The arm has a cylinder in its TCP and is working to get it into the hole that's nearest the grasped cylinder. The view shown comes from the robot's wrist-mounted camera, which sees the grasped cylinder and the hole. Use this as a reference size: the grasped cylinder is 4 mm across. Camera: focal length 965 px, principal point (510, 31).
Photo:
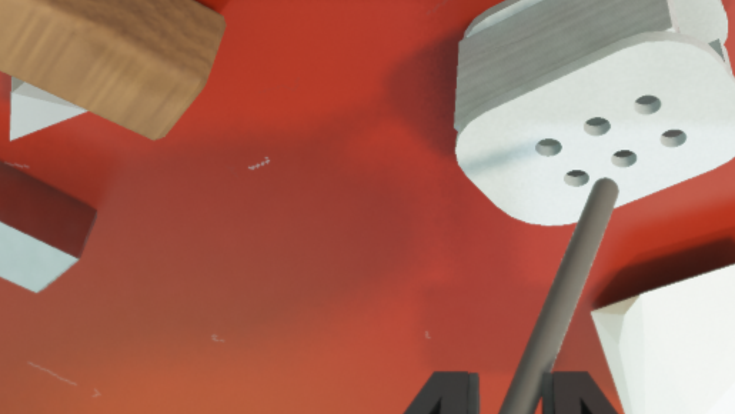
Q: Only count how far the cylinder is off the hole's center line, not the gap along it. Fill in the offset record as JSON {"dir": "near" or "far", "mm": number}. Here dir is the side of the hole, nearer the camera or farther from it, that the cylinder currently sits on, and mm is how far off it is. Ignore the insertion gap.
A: {"dir": "near", "mm": 2}

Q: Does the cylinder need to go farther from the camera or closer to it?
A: Farther from the camera, by 2 mm.

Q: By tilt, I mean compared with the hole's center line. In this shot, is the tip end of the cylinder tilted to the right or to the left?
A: It's tilted to the right.

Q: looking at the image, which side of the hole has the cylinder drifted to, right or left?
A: right

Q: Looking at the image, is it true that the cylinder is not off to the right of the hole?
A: No

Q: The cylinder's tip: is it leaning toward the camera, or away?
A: away
